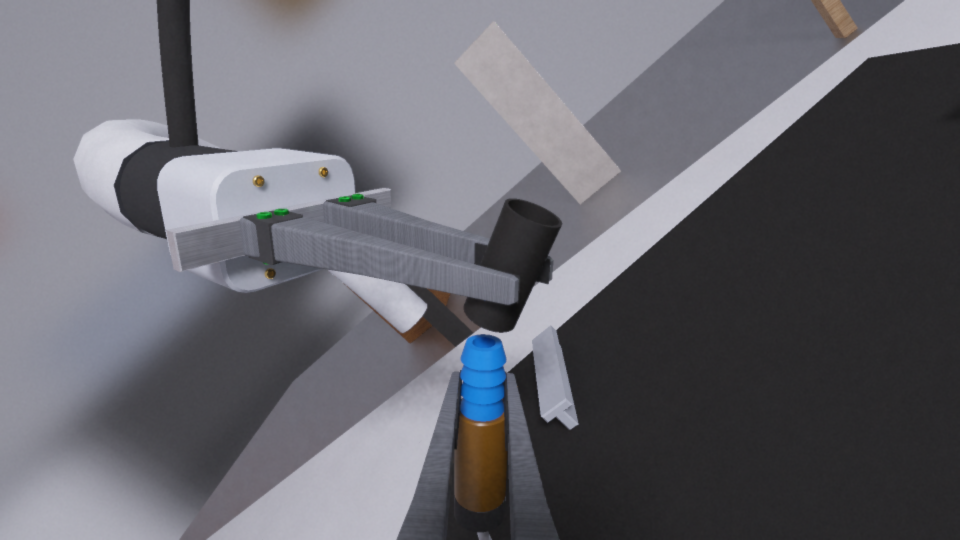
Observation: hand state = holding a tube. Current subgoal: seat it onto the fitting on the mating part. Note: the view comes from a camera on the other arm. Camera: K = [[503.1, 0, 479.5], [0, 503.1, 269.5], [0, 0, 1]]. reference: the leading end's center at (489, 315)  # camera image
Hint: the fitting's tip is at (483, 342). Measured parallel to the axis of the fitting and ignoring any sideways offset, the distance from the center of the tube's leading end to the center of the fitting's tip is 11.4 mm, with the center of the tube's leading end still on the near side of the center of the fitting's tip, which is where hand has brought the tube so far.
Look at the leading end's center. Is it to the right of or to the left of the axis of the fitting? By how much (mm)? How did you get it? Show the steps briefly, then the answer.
Leading end at (489, 315), fitting at (483, 342)
Gap along the axis ≈ 11.4 mm
Pushed straight on, it lands at (488, 344)
Its miss has a component of 4.6 px right
Scale that way ≈ 2.71 px/mm
Offset = 4.6 / 2.71 = 1.7 mm
Final answer: 1.7 mm right

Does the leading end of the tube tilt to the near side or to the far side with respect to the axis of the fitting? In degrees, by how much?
7 degrees to the far side

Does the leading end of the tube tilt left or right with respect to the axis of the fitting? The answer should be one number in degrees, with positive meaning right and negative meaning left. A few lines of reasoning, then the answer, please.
Leading end at (489, 315)
30 mm back along its center line: (520, 244)
If it were straight, that would be at (491, 235)
The difference has a component of 28.3 px right
At about 2.96 px/mm, that's 28.3 / 2.96 = 9.6 mm
Its rear end leans asin(9.6 / 30) = 19° that way, so its leading end points left
Final answer: -19

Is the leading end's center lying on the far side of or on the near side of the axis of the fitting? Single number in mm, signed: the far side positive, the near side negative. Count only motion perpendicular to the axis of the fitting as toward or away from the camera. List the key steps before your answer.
Leading end at (489, 315), fitting at (483, 342)
Gap along the axis ≈ 11.4 mm
Pushed straight on, it lands at (488, 344)
Its miss has a component of 1.5 px to the near side
Scale that way ≈ 1.28 px/mm
Offset = 1.5 / 1.28 = 1.2 mm
Final answer: -1.2

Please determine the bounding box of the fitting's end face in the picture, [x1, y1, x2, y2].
[465, 334, 502, 351]

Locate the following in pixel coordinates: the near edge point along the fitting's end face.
(483, 351)

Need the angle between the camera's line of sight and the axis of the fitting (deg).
62

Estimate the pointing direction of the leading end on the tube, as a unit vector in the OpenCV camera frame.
[-0.34, 0.84, 0.43]
